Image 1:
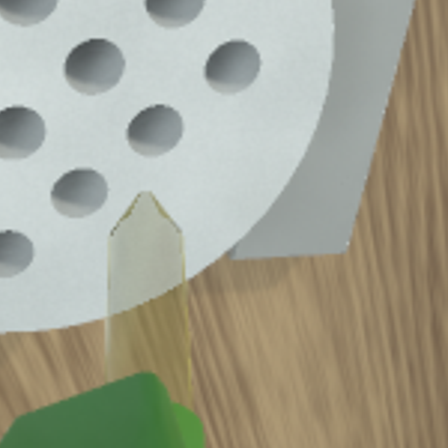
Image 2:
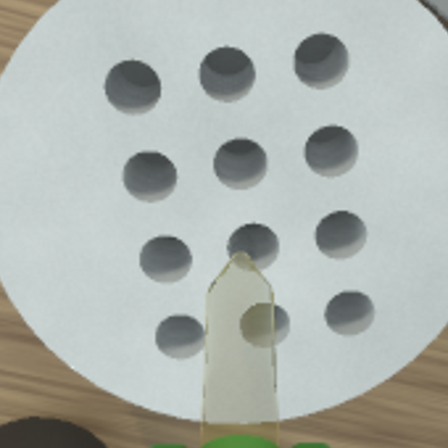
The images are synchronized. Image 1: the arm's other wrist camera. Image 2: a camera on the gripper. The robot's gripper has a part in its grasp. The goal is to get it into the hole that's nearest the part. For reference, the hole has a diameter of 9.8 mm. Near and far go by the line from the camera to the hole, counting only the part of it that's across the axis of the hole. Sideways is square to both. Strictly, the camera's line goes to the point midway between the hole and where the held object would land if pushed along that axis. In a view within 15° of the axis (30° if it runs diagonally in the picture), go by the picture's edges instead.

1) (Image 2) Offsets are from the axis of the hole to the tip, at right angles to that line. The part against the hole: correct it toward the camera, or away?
toward the camera
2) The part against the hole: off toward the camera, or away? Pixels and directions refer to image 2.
away
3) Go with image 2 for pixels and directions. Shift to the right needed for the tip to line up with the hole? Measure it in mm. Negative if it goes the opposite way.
1
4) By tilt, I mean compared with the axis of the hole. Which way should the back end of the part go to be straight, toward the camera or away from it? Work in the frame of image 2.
Toward the camera, by 17°.
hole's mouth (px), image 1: [94, 67]
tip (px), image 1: [145, 197]
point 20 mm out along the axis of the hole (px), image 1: [127, 128]
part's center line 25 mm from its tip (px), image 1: [147, 348]
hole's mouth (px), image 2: [240, 164]
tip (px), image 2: [240, 257]
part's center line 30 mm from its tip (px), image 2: [240, 423]
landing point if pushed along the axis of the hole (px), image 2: [237, 175]
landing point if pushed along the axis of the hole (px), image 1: [82, 71]
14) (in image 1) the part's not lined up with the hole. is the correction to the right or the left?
to the right
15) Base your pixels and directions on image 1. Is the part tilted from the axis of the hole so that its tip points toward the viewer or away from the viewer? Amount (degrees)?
toward, 1°
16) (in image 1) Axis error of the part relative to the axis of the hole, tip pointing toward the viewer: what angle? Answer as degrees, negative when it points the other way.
1
